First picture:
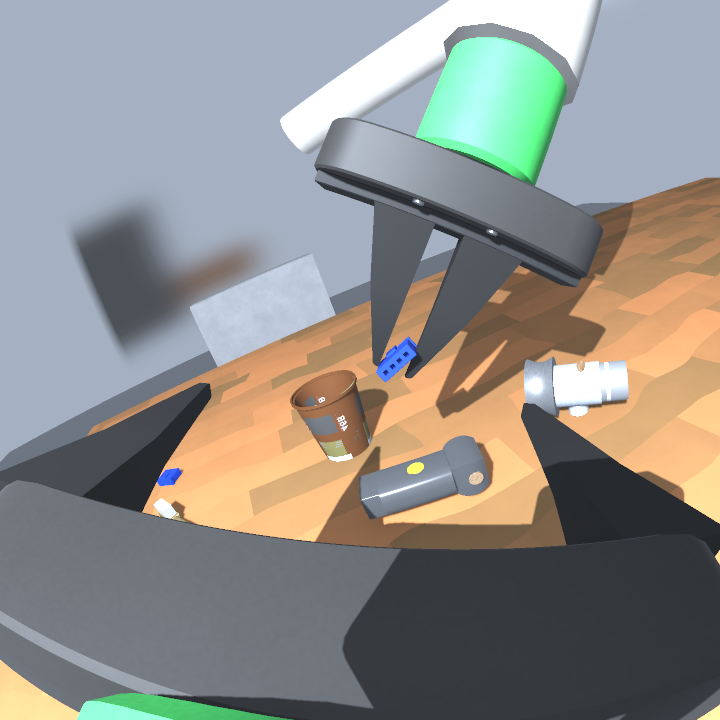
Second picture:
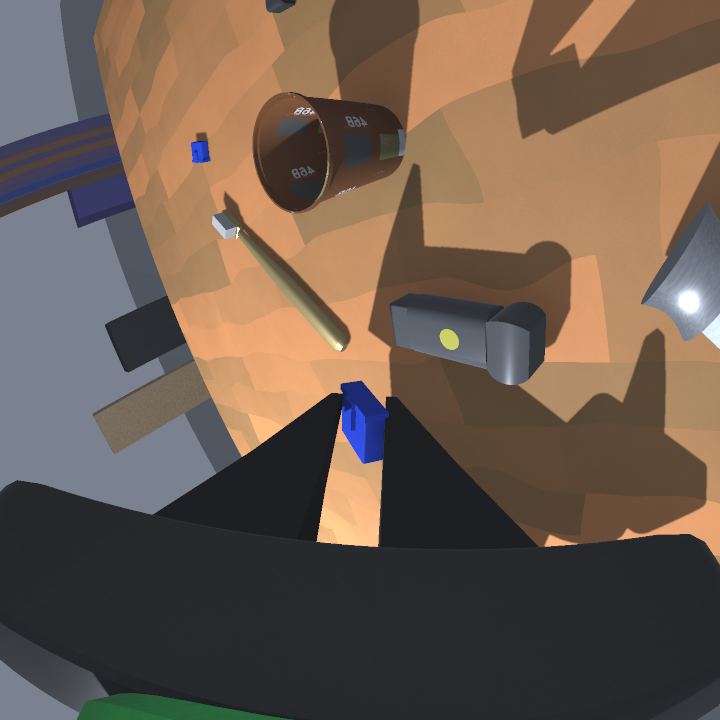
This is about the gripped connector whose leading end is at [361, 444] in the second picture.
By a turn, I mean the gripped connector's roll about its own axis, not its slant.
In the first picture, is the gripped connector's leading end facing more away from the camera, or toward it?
Toward
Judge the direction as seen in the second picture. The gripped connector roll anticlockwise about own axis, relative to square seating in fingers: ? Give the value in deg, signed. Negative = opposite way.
25
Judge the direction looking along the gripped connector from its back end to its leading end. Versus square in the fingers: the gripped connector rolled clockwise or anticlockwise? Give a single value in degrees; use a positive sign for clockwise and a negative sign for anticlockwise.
-25
